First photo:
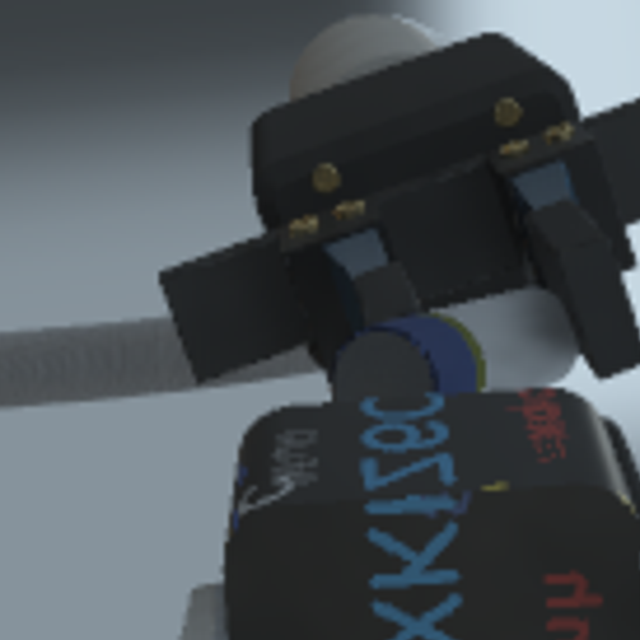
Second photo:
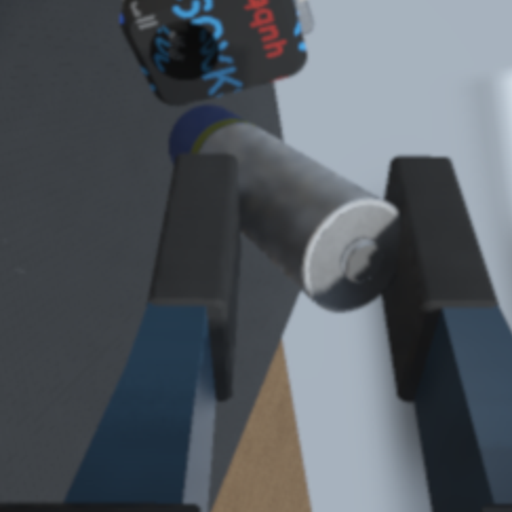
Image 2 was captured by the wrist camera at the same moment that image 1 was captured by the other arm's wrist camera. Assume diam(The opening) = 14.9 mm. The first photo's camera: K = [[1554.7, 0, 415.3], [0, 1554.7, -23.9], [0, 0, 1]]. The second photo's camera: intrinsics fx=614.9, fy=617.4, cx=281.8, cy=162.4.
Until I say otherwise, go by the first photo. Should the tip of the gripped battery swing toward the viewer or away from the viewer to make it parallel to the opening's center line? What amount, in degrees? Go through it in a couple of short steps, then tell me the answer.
Tip at (382, 387)
50 mm back along its center line: (534, 337)
If it were straight, that would be at (374, 241)
The difference has a component of 83.2 px away from the viewer
At about 6.46 px/mm, that's 83.2 / 6.46 = 12.9 mm
Its rear end leans asin(12.9 / 50) = 15° that way, so its tip points toward the viewer
Final answer: away, 15°
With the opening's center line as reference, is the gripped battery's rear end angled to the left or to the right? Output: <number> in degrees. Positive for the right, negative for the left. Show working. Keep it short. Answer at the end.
Tip at (382, 387)
50 mm back along its center line: (534, 337)
If it were straight, that would be at (374, 241)
The difference has a component of 154.9 px to the right
At about 6.8 px/mm, that's 154.9 / 6.8 = 22.8 mm
Its rear end leans asin(22.8 / 50) = 27° that way, so its tip points to the left
Final answer: 27
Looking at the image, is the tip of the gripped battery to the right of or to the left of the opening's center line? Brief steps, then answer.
Tip at (382, 387), opening at (357, 532)
Gap along the axis ≈ 27.0 mm
Pushed straight in, it lands at (388, 505)
Its miss has a component of 32.1 px to the right
Scale that way ≈ 10.05 px/mm
Offset = 32.1 / 10.05 = 3.2 mm
Final answer: right
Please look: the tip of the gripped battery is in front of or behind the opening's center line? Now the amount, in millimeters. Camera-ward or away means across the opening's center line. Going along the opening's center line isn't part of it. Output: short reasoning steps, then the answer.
Tip at (382, 387), opening at (357, 532)
Gap along the axis ≈ 27.0 mm
Pushed straight in, it lands at (388, 505)
Its miss has a component of 26.0 px toward the viewer
Scale that way ≈ 9.28 px/mm
Offset = 26.0 / 9.28 = 2.8 mm
Final answer: in front, 2.8 mm
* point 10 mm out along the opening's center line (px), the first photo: (356, 483)
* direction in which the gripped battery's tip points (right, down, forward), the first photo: [-0.42, -0.09, -0.90]
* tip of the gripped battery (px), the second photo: (205, 142)
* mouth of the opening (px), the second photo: (184, 52)
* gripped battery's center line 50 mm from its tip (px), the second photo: (358, 258)
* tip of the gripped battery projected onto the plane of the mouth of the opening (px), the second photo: (203, 58)
